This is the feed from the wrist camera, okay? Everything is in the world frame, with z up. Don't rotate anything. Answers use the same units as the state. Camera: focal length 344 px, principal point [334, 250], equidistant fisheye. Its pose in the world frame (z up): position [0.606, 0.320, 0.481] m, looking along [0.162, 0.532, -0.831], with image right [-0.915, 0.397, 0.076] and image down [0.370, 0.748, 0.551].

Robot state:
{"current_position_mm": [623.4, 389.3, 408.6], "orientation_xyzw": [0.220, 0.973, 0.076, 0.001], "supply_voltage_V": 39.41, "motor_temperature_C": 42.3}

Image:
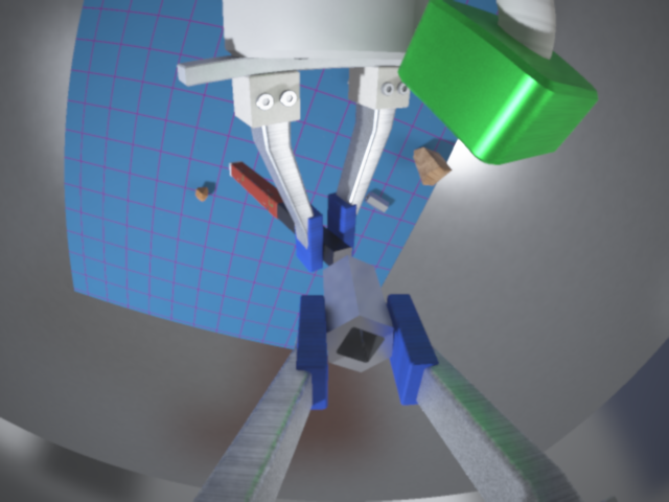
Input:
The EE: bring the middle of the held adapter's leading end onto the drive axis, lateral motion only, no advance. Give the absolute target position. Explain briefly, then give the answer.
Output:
Now at [623.4, 389.3, 408.6]
Move by [-7.6, 16.4, -6.8]
x: 623.4 - 7.6 = 615.8
y: 389.3 + 16.4 = 405.7
z: 408.6 - 6.8 = 401.8
=> [615.8, 405.7, 401.8]

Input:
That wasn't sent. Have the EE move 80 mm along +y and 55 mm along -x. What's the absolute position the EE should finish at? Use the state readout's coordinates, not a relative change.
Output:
[568.4, 469.3, 408.6]

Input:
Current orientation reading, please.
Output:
[0.220, 0.973, 0.076, 0.001]
